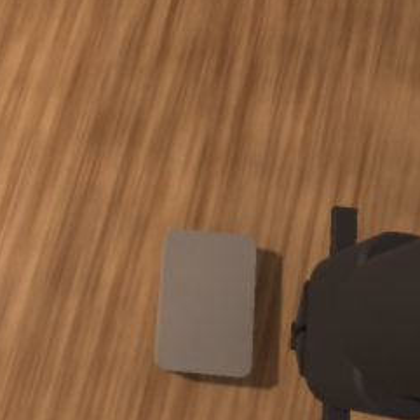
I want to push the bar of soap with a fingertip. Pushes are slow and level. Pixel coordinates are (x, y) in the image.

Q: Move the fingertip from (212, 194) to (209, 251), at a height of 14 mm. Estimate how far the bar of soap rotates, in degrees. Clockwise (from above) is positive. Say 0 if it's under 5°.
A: 0
